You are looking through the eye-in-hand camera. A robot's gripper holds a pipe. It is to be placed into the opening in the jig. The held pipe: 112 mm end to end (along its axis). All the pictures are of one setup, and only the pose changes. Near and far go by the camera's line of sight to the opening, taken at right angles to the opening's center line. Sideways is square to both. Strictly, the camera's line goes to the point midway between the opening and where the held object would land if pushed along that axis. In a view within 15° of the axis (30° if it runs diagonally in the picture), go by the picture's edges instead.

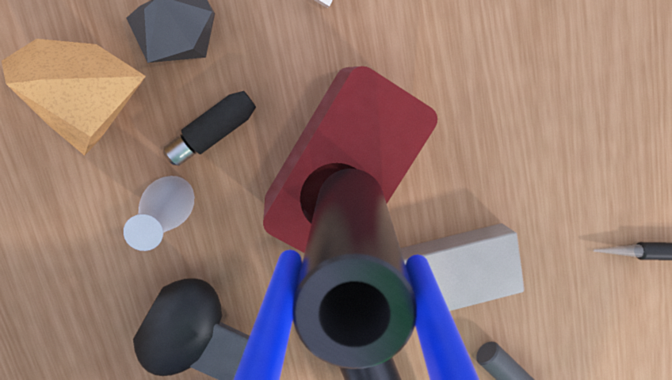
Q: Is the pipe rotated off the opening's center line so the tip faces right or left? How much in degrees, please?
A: Right, 7 degrees
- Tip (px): [350, 201]

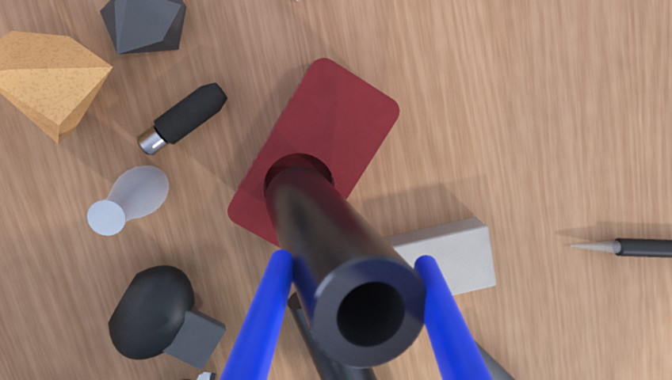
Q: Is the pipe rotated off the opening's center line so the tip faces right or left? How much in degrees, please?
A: Left, 9 degrees
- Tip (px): [298, 198]

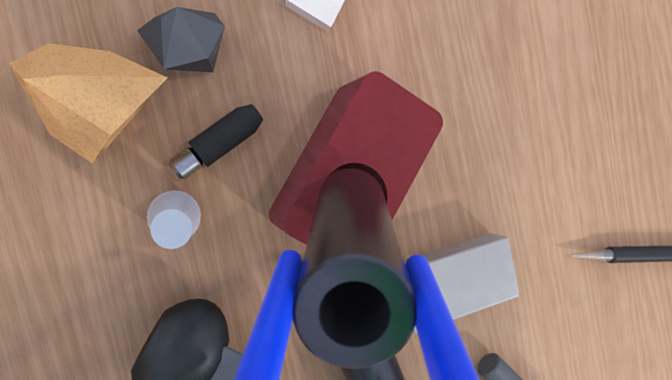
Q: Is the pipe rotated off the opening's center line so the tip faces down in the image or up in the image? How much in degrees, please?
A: Up, 13 degrees
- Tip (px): [350, 201]

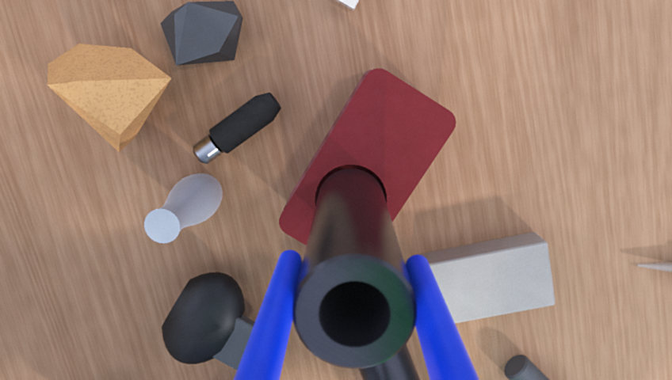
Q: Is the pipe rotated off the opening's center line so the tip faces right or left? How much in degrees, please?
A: 0 degrees
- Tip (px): [350, 201]
